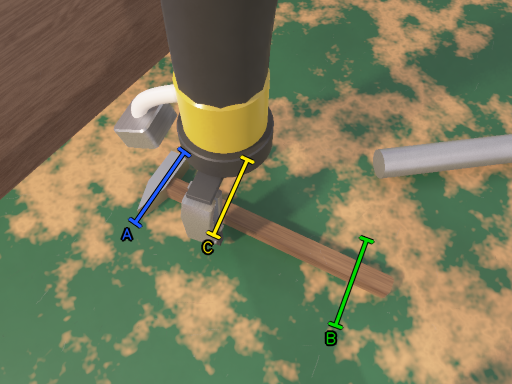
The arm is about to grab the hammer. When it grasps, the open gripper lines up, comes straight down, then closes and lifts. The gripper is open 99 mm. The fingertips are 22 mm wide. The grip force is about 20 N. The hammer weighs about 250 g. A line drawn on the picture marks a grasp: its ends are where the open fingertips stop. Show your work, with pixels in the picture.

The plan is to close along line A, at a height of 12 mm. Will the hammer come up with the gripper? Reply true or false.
Open fingertips: (135, 222) and (184, 152)
Way in: clear.
The fingers overlap it by 9 mm from their tips.
Width at the pads: 79 mm
Once gripped, the pads press on it head-on.
Weight: about 250 g
Center of mass: (182, 189), 22 mm horizontally from the middle of where it's gripped
The pads can hold that.
Answer: true
